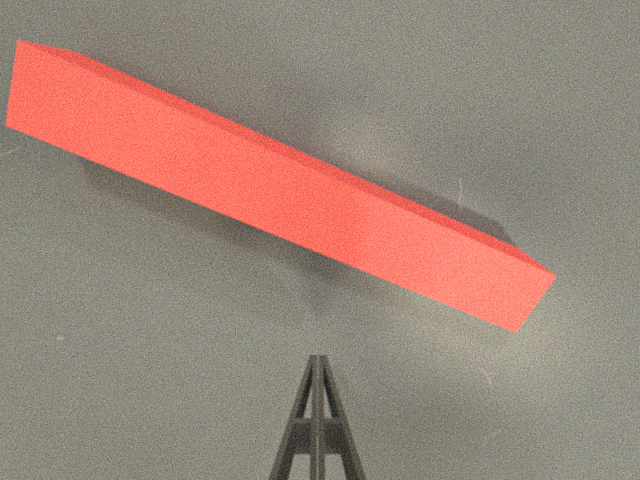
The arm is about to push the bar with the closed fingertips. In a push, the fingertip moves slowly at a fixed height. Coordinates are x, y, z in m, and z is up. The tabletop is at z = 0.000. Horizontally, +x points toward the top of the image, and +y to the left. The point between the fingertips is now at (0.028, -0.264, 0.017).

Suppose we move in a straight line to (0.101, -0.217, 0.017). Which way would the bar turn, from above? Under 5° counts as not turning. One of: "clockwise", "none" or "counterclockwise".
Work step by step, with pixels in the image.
The push goes from (318, 364) to (124, 119).
In the image, it goes mostly up.
The center of mass is at (302, 196). Projected to the push's height, it's at (301, 202).
The push's line passes left of the center of mass.
Pushing up, left of the center of mass, turns it clockwise.
Answer: clockwise

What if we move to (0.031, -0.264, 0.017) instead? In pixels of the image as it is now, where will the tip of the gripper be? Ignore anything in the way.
(317, 356)

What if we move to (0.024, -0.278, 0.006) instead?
(358, 351)
